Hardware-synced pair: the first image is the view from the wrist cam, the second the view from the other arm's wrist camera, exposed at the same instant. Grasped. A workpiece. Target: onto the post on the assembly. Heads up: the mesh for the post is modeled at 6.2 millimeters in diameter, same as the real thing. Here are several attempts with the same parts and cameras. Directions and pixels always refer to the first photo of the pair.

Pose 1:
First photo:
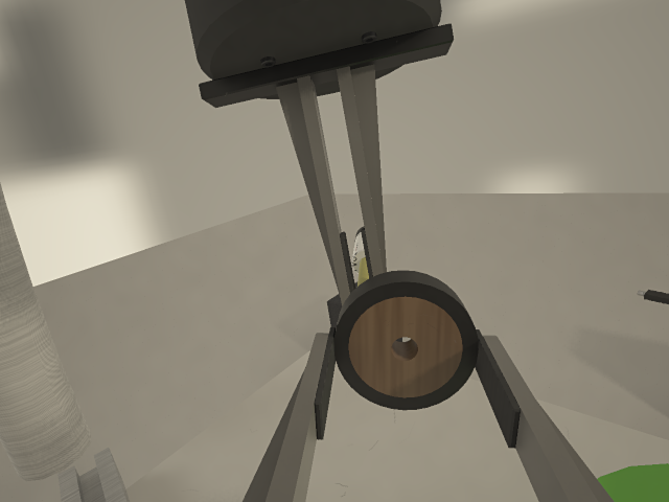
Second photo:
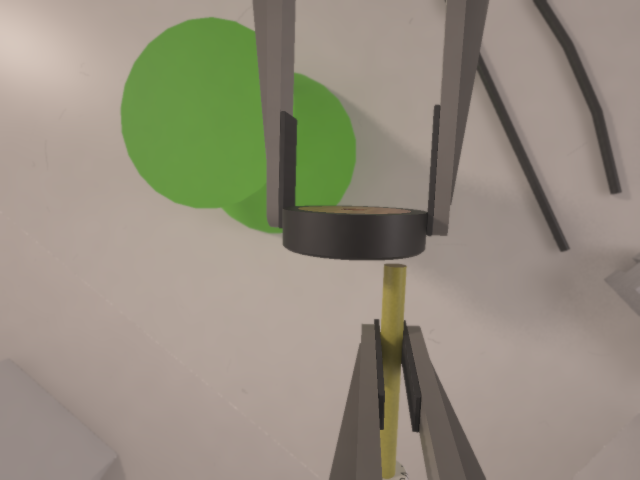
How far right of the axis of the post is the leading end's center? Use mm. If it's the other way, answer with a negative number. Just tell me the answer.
12
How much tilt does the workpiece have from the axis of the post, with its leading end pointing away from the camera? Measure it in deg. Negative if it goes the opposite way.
2
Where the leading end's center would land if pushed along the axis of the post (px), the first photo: [401, 324]
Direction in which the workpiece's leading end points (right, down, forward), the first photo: [0.10, -0.26, 0.96]

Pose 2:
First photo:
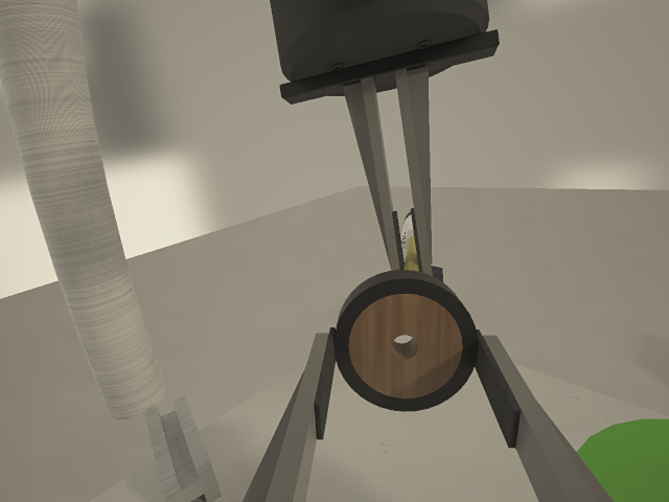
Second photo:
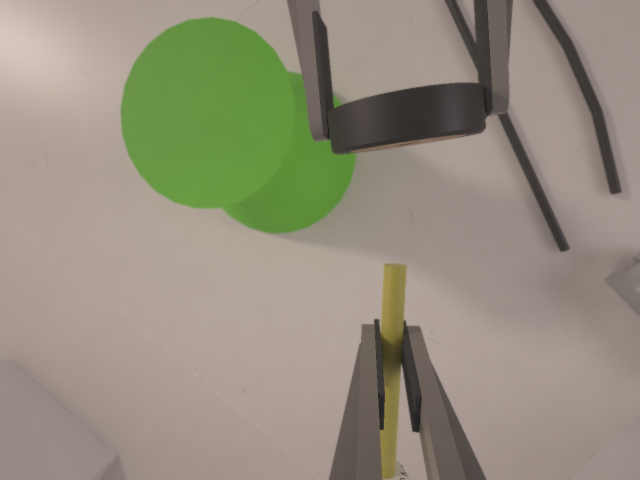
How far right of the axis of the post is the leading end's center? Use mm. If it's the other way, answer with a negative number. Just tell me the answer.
-1
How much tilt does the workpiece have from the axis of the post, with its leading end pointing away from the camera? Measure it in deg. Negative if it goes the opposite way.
7
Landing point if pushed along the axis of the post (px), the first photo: [406, 289]
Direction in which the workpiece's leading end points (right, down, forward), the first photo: [0.09, -0.19, 0.98]

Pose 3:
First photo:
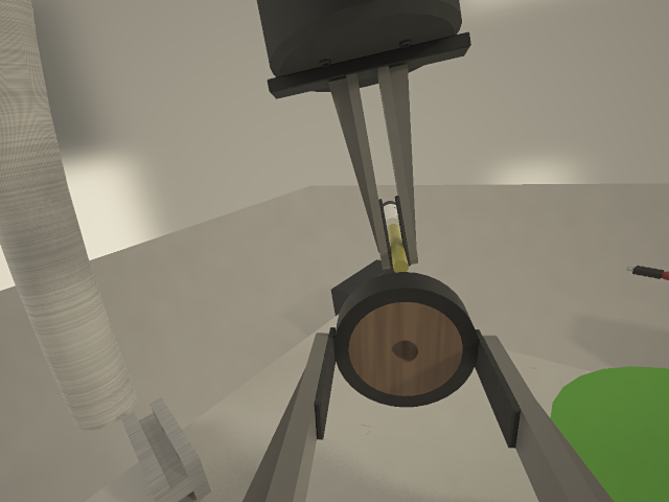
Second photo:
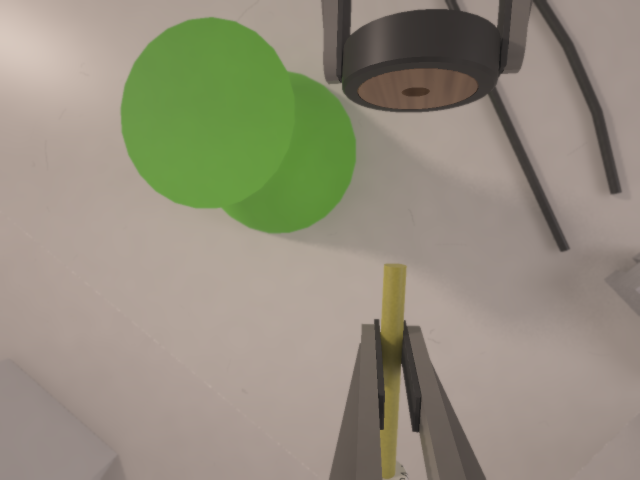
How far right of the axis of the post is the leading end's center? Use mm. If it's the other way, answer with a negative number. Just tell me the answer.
-3
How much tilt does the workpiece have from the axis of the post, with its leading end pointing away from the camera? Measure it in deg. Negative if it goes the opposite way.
-3
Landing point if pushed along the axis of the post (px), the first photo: [394, 273]
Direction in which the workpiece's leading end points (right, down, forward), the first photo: [0.09, -0.37, 0.93]

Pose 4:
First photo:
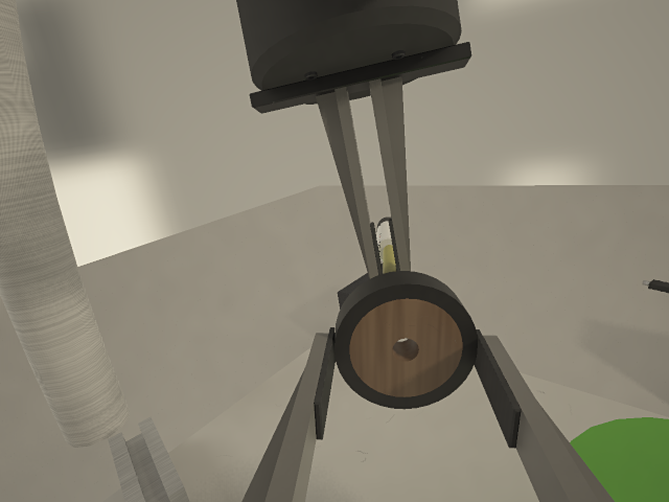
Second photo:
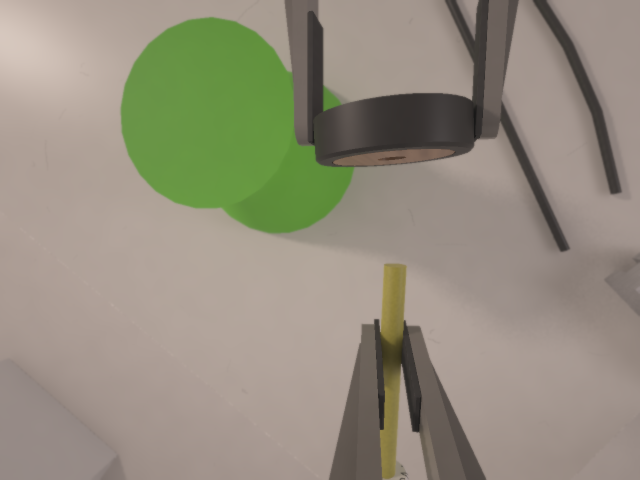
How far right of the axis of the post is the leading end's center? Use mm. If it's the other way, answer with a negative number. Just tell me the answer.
2
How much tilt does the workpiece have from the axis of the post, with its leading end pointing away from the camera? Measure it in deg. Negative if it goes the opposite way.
0
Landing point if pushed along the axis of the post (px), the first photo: [397, 291]
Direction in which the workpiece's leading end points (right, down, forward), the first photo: [0.03, -0.30, 0.95]
